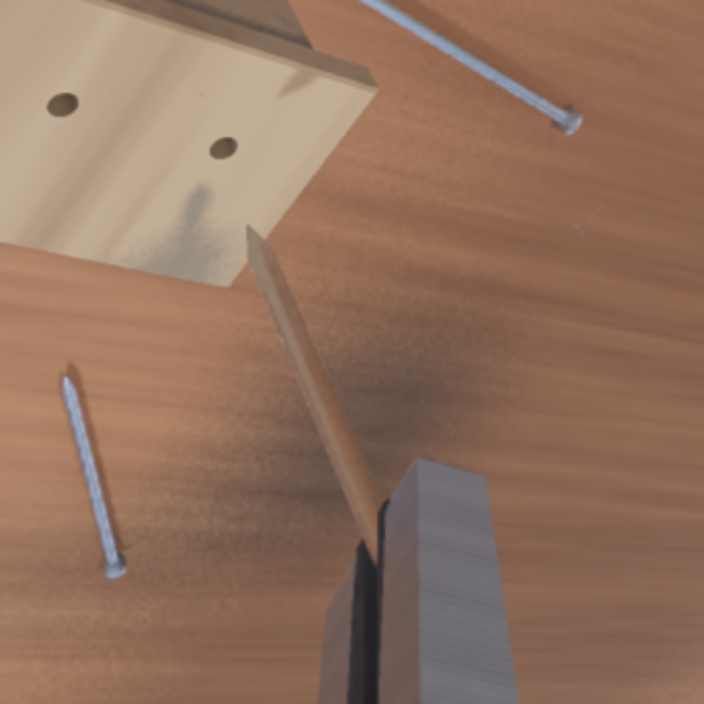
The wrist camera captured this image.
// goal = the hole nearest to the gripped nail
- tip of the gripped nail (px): [248, 225]
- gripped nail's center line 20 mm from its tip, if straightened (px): [325, 405]
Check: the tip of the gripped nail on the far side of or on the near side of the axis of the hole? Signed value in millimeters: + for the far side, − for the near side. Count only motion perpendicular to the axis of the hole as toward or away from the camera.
-0.5
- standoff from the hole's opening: 10.0 mm
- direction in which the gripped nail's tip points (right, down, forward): [-0.37, -0.63, 0.68]
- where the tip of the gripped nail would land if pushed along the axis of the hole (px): [214, 148]
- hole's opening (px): [223, 148]
